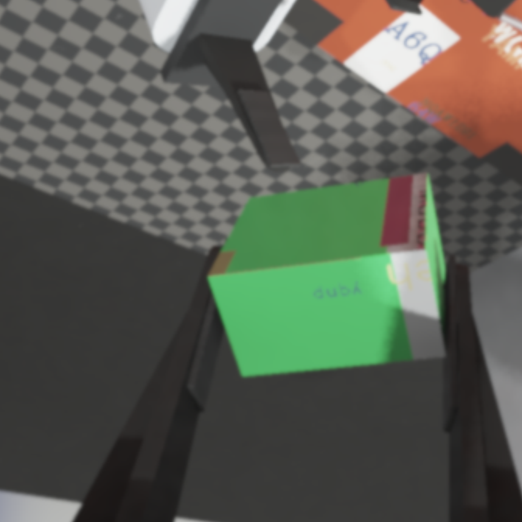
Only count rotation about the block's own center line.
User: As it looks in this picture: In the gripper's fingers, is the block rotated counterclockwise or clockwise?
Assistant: Counterclockwise
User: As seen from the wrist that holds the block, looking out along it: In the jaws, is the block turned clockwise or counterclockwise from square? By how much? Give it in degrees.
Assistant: 14 degrees counterclockwise
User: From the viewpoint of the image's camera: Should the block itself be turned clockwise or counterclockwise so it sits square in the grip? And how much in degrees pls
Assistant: 14 degrees clockwise
